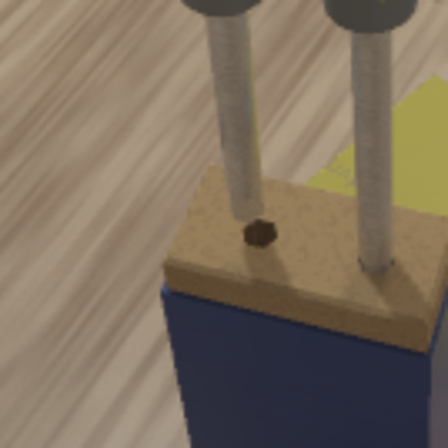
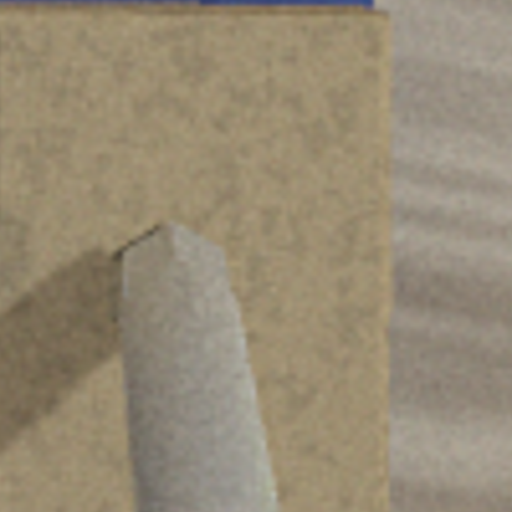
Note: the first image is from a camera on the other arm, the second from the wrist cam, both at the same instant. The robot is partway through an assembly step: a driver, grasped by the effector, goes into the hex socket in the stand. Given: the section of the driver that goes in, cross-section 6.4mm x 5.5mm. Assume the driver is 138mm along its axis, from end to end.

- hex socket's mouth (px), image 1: (260, 233)
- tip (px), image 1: (246, 209)
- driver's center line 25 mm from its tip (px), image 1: (239, 140)
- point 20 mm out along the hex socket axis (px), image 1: (252, 161)
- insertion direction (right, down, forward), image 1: [0.07, 0.73, 0.68]
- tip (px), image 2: (173, 277)
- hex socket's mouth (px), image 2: (161, 286)
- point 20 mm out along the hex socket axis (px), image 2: (245, 341)
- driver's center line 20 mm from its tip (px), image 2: (186, 371)
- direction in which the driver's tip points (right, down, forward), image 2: [0.02, 0.00, 1.00]
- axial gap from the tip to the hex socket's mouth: 8 mm
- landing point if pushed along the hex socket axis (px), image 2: (143, 258)
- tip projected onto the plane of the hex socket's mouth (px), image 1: (250, 236)
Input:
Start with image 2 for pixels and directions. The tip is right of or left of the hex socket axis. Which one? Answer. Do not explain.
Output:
left
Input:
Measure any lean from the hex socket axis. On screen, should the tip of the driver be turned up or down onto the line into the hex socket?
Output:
down
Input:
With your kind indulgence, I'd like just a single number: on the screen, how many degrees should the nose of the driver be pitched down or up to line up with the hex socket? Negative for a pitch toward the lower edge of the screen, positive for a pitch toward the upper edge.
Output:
-5°
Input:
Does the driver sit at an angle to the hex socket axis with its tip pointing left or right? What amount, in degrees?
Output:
11 deg right
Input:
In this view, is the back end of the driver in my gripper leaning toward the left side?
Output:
Yes
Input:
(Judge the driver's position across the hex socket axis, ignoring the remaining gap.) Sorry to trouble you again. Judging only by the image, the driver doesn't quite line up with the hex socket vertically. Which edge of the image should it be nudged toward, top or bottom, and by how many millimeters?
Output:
Bottom, 2 mm
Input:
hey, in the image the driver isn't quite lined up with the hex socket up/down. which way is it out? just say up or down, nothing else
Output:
up
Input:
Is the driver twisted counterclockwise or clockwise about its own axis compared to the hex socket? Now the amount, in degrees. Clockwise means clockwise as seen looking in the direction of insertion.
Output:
3 deg counterclockwise
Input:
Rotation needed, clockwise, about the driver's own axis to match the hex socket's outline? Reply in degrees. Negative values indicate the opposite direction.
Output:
3
